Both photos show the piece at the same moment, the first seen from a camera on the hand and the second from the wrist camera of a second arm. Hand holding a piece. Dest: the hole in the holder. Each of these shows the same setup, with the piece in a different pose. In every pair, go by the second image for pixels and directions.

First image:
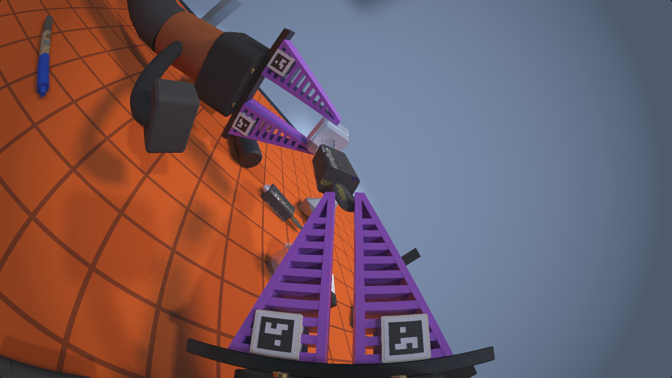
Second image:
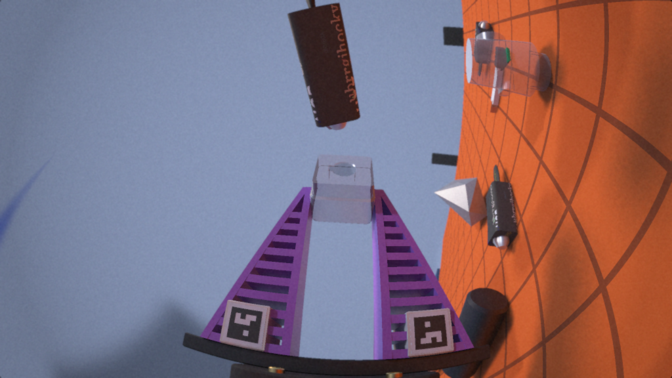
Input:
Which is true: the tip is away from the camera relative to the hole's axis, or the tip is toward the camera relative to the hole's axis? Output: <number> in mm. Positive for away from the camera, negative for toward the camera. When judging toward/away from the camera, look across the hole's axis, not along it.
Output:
-3.0
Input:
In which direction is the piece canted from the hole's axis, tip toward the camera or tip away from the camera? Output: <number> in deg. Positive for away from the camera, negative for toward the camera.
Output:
1
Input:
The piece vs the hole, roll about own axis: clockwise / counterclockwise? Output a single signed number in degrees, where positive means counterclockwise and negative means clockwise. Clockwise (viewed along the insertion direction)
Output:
11
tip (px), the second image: (338, 126)
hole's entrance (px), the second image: (344, 168)
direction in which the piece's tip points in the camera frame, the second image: [0.19, 0.75, 0.64]

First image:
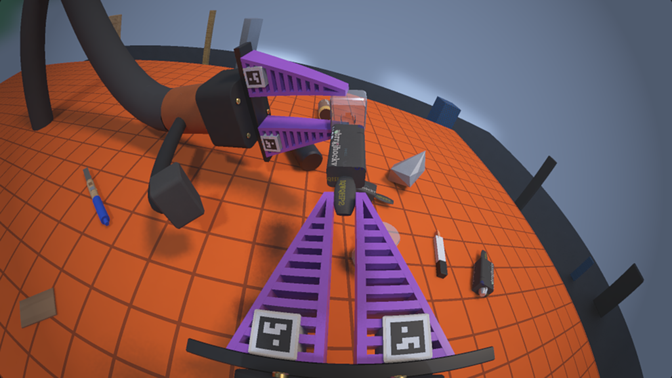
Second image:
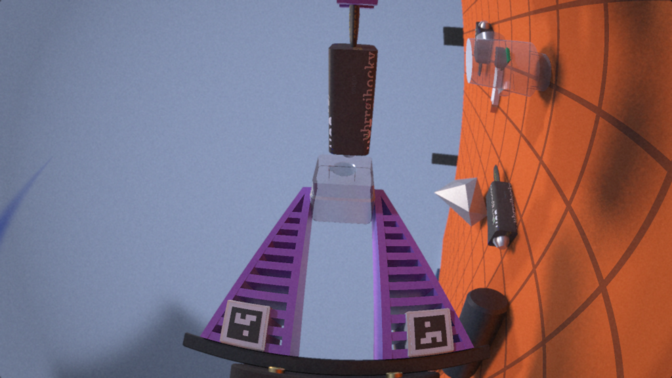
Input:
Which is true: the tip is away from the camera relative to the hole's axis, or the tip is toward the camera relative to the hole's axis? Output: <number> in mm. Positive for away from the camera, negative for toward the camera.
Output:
0.3
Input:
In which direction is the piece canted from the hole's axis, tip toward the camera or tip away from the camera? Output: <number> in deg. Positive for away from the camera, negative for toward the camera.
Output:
1
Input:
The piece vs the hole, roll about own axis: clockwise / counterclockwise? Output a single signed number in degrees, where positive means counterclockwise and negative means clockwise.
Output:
0
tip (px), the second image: (348, 154)
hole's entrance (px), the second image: (344, 168)
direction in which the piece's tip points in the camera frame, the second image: [-0.01, 0.76, 0.65]

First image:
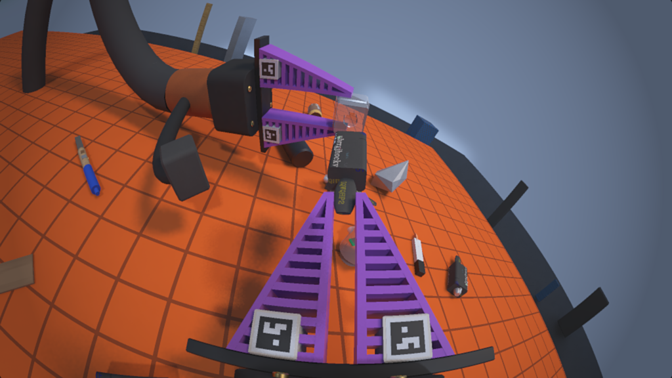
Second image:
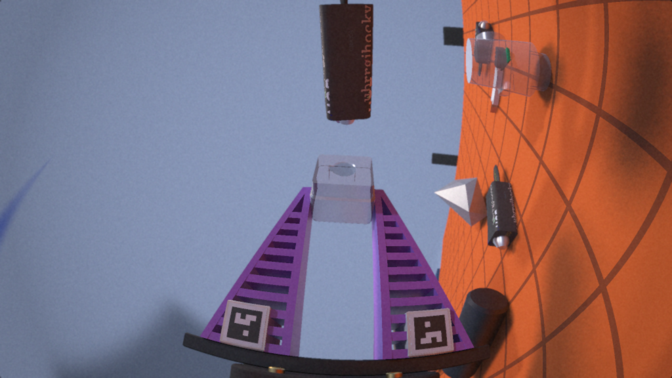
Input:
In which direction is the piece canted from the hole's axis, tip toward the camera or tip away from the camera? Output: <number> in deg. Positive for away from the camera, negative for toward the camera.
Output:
4
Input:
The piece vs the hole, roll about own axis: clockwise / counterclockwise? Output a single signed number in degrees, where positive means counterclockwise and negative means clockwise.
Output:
9
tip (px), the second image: (346, 121)
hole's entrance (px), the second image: (344, 168)
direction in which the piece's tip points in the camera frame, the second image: [0.04, 0.72, 0.69]
